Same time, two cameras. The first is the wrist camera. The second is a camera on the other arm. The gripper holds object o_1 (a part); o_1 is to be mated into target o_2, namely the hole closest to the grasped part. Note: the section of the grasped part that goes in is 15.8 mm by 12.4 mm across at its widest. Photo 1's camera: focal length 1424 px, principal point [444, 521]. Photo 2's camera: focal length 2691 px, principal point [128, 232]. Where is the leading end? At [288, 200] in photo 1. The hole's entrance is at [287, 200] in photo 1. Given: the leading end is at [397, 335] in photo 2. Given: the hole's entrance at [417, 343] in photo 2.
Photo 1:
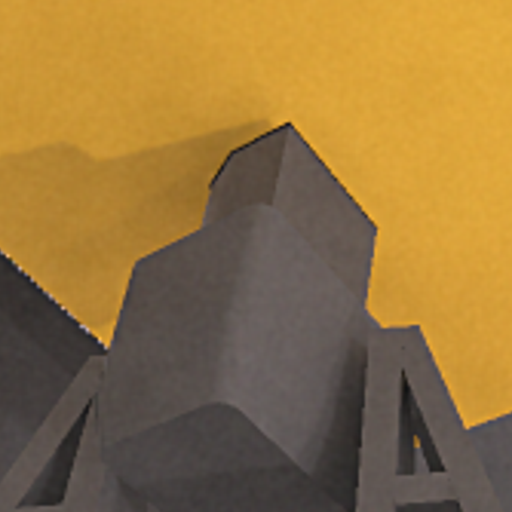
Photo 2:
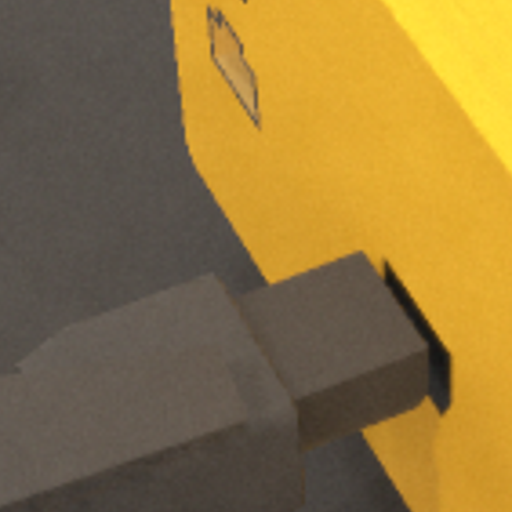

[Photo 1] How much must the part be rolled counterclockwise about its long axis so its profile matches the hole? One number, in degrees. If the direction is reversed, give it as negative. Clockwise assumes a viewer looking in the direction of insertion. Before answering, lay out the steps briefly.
Across its leading end, its midline runs from [242, 147] to [331, 249]
Matched to the hole, that would run from [242, 147] to [331, 249]
So it's rolled about 0°
Answer: 0
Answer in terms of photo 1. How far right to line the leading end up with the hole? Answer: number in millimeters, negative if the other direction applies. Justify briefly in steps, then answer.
Leading end at [288, 200], hole at [287, 200]
Gap along the axis ≈ 1.9 mm
Pushed straight in, it lands at [290, 188]
Its miss has a component of 1.3 px right
Scale that way ≈ 9.32 px/mm
Offset = 1.3 / 9.32 = 0.1 mm
Answer: -0.1
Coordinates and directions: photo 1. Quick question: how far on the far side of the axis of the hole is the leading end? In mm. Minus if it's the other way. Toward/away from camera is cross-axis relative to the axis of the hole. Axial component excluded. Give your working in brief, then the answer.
Photo 1: leading end at [288, 200], hole at [287, 200]
Photo 2: leading end at [397, 335], hole at [417, 343]
Let g be the gap along the axis, d the offset away from photo 1's camera, and s the offset to the right in photo 1
s ≈ 0.1 mm
In photo 1 it looks 0.0 mm out along the axis: 0.65 g + 0.76 d = 0.0
In photo 2 it looks 1.7 mm out along the axis: 0.96 g + 0.05 d - 0.28 s = 1.7
Solving: g = 1.9 mm, d = -1.6 mm
Answer: -1.6
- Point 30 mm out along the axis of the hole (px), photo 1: [243, 402]
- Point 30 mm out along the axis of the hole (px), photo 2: [165, 441]
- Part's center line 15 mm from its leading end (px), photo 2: [271, 383]
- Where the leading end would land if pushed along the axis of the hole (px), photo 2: [413, 329]
